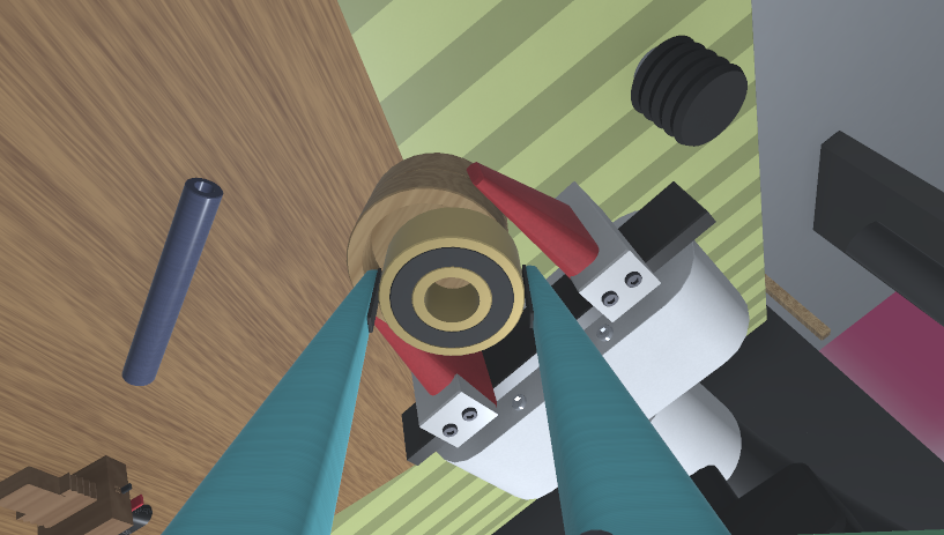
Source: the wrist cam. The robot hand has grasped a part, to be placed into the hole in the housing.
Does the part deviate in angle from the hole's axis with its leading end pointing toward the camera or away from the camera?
toward

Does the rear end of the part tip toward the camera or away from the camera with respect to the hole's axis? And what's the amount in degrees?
away, 6°

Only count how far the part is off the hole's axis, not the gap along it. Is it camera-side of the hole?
Yes.

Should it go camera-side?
No.

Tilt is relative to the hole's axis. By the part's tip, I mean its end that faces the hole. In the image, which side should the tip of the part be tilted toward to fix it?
Right

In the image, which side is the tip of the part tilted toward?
Left

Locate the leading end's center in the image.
(452, 267)

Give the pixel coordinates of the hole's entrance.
(428, 266)

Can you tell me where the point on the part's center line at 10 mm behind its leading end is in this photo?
(452, 290)

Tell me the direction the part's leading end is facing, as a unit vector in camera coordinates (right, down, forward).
[-0.03, -0.52, 0.85]

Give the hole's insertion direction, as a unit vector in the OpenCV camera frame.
[0.00, -0.43, 0.90]

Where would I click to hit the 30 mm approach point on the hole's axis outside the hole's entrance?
(416, 328)

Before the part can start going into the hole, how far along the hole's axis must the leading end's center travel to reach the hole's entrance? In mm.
3 mm

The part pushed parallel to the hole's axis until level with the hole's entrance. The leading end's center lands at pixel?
(453, 262)
